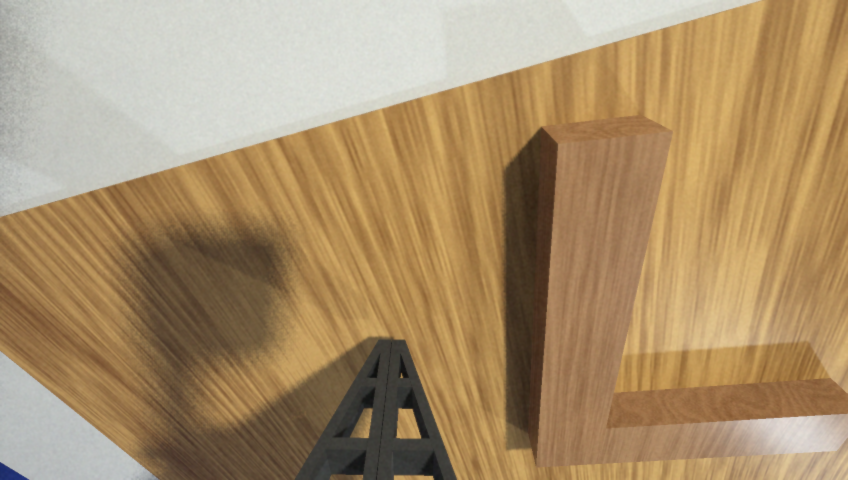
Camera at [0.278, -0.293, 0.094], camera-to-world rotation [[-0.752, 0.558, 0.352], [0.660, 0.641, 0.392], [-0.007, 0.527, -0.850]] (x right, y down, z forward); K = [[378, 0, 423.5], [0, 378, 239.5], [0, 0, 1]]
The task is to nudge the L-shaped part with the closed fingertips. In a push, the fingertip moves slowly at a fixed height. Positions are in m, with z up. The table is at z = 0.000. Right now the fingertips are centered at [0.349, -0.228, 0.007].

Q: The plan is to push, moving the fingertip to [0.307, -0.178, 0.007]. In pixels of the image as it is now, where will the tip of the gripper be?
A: [585, 370]

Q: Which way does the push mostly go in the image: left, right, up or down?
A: right

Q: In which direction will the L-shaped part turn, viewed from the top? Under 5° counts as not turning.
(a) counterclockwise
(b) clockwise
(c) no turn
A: c
